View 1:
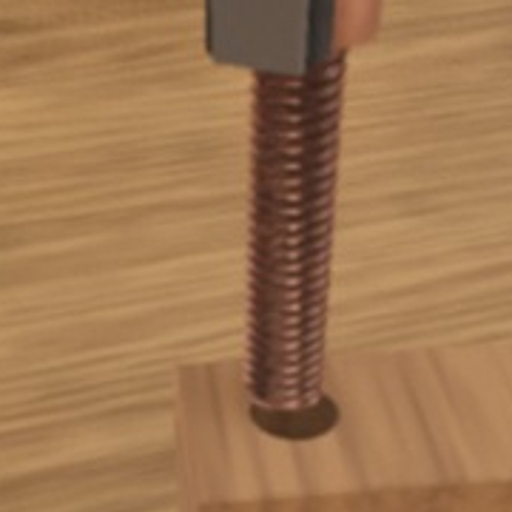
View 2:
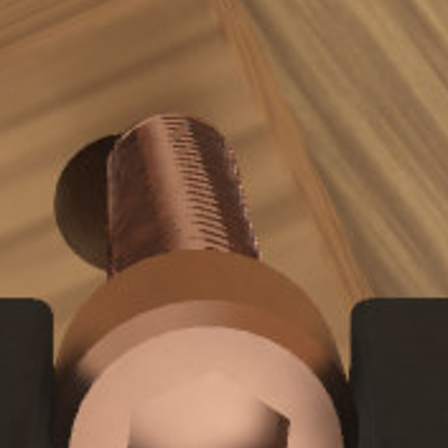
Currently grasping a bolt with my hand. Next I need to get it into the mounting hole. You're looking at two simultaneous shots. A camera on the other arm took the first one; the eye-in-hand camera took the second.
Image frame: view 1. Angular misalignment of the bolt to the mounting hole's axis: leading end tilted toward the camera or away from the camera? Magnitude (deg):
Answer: Toward, 3°

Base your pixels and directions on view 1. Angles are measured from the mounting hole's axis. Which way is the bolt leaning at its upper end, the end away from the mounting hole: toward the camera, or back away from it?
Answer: Back away from it

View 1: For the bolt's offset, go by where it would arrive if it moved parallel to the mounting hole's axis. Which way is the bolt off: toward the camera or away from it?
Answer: Away from the camera, 4.5 mm.
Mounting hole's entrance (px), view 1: (294, 412)
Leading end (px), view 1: (282, 391)
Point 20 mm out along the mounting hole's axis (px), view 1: (302, 289)
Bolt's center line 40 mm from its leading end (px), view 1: (296, 112)
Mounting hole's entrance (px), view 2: (127, 204)
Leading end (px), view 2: (172, 174)
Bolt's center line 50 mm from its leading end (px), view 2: (198, 386)
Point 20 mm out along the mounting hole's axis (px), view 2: (119, 280)
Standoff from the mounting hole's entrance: 0.4 mm
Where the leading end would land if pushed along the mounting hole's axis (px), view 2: (172, 173)
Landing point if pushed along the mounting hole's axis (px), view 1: (282, 393)
